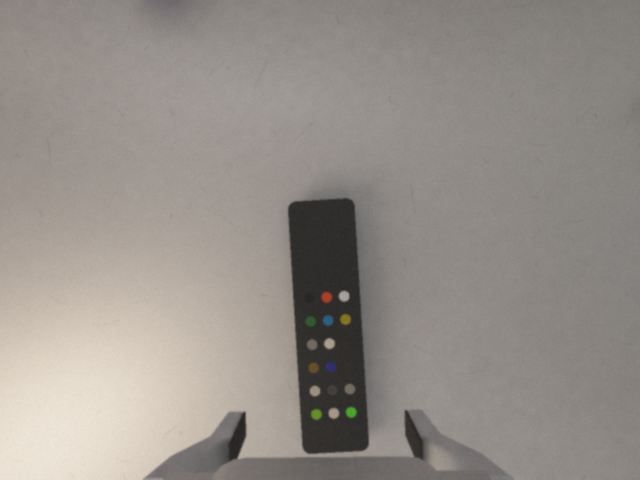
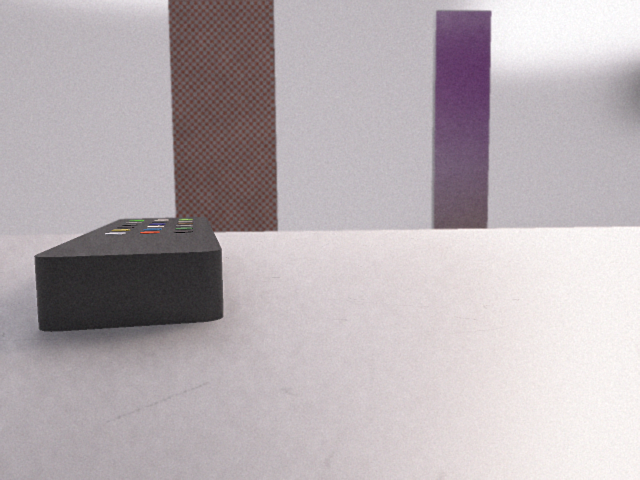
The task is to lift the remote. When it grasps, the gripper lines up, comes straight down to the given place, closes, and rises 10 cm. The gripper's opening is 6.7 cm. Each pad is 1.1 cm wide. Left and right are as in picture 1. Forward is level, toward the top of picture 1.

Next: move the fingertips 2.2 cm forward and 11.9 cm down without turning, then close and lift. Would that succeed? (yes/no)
yes

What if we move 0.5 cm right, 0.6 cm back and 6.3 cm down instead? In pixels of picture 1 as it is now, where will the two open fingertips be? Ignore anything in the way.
(276, 383) and (391, 382)

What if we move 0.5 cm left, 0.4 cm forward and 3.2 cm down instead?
(248, 385) and (381, 384)

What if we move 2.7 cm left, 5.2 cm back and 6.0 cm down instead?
(220, 464) and (336, 463)

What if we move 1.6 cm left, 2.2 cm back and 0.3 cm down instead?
(210, 470) and (365, 468)

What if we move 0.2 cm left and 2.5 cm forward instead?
(241, 363) and (399, 362)

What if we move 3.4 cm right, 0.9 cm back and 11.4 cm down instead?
(324, 360) and (418, 359)
